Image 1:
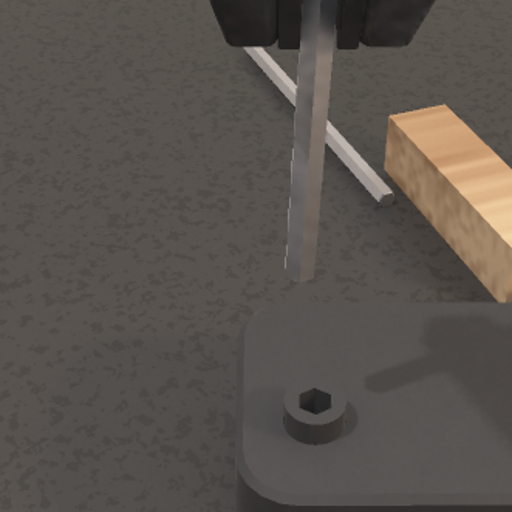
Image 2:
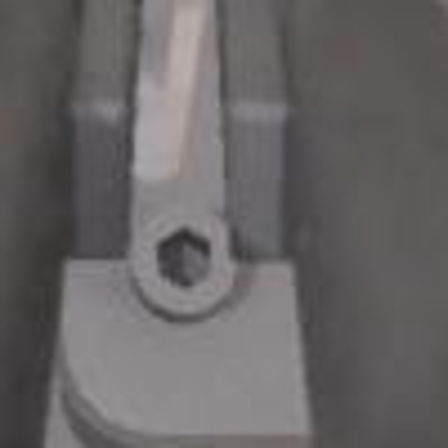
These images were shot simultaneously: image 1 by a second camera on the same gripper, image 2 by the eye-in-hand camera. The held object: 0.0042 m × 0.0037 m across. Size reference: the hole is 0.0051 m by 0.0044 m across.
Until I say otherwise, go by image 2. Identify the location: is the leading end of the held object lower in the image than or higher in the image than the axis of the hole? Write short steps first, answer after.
Lower end at [153, 156], hole at [184, 258]
Gap along the axis ≈ 20.9 mm
Pushed straight in, it lands at [151, 232]
Its miss has a component of 25.7 px up in the image
Scale that way ≈ 12.57 px/mm
Offset = 25.7 / 12.57 = 2.0 mm
Answer: higher

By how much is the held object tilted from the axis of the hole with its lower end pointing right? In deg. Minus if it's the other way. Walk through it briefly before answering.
Lower end at [153, 156]
20 mm back along its center line: [165, 54]
If it were straight, that would be at [155, 62]
The difference has a component of 10.5 px right
At about 15.94 px/mm, that's 10.5 / 15.94 = 0.7 mm
Its upper end leans asin(0.7 / 20) = 2° that way, so its lower end points left
Answer: -2

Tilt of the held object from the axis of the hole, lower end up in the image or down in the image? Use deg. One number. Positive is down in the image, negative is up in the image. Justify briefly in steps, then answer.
Lower end at [153, 156]
20 mm back along its center line: [165, 54]
If it were straight, that would be at [155, 62]
The difference has a component of 7.3 px up in the image
At about 15.41 px/mm, that's 7.3 / 15.41 = 0.5 mm
Its upper end leans asin(0.5 / 20) = 1° that way, so its lower end points down in the image
Answer: +1

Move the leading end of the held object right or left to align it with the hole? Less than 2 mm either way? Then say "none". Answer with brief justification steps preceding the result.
Lower end at [153, 156], hole at [184, 258]
Gap along the axis ≈ 20.9 mm
Pushed straight in, it lands at [151, 232]
Its miss has a component of 32.7 px left
Scale that way ≈ 12.31 px/mm
Offset = 32.7 / 12.31 = 2.7 mm
Answer: right
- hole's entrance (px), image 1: [315, 401]
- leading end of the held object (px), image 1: [299, 274]
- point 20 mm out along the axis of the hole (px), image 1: [320, 290]
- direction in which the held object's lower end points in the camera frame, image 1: [-0.05, 0.83, 0.56]
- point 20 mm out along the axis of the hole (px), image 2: [190, 188]
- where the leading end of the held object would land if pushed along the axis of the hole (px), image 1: [295, 390]

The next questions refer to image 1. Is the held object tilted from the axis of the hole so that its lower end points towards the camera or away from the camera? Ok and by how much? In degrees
1° towards
